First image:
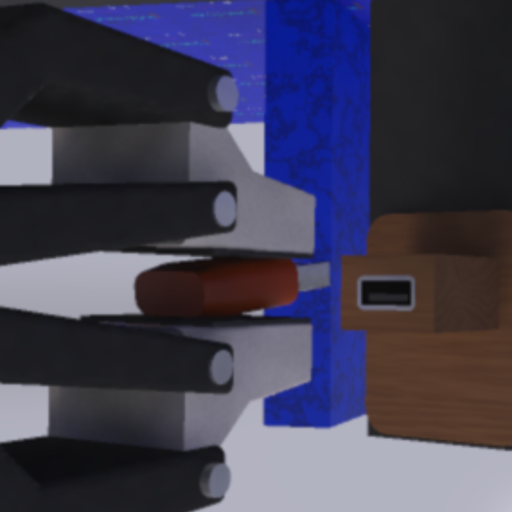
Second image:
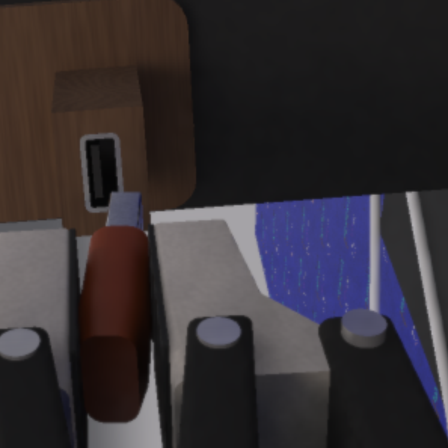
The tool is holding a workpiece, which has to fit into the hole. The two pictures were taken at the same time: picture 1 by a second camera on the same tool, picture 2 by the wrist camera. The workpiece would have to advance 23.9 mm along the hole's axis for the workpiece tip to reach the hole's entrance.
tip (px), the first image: (301, 272)
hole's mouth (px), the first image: (385, 293)
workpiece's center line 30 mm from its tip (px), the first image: (185, 291)
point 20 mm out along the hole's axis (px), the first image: (319, 292)
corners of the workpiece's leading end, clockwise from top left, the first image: (272, 259), (329, 260), (331, 286), (274, 284)
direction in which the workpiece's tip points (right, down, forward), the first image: [0.39, -0.13, 0.91]
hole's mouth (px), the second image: (102, 173)
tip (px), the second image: (128, 226)
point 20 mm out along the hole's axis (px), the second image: (104, 222)
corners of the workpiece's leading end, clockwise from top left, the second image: (110, 191), (141, 191), (145, 261), (115, 261)
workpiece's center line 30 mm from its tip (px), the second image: (112, 359)
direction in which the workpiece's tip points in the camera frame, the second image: [0.10, -0.41, 0.91]
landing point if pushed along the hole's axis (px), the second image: (122, 167)
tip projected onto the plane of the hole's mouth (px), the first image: (383, 275)
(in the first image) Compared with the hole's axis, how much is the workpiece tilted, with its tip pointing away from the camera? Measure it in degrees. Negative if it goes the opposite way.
7
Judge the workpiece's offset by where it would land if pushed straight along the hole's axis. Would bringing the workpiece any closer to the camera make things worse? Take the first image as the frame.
No
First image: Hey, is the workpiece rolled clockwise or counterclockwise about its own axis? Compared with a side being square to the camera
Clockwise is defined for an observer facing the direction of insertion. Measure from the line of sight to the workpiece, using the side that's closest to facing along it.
clockwise
